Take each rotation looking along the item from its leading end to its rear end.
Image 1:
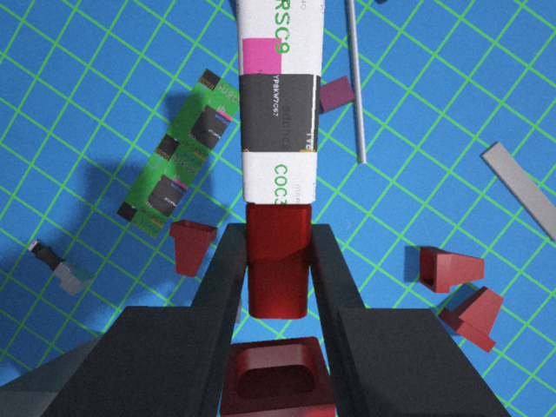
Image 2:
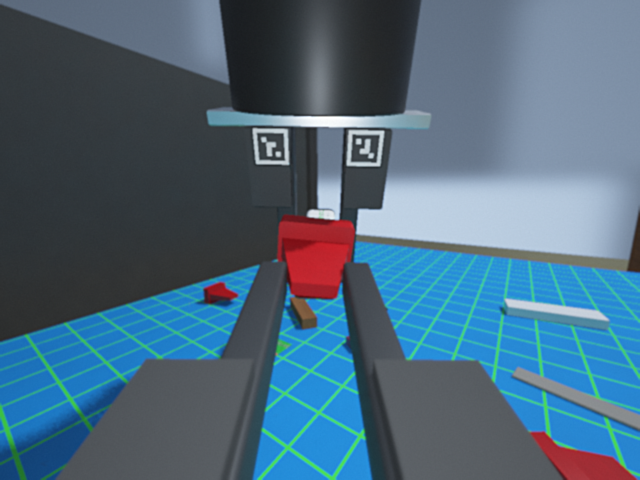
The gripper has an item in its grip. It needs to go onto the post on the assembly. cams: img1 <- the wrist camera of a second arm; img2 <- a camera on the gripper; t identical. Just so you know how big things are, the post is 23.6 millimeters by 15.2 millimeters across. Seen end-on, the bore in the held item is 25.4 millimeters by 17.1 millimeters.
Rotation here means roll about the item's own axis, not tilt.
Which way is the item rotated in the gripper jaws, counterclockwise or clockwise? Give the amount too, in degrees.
counterclockwise, 5°

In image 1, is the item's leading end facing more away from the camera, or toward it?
toward

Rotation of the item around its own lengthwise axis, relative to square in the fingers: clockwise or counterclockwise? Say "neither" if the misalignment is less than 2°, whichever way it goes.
counterclockwise
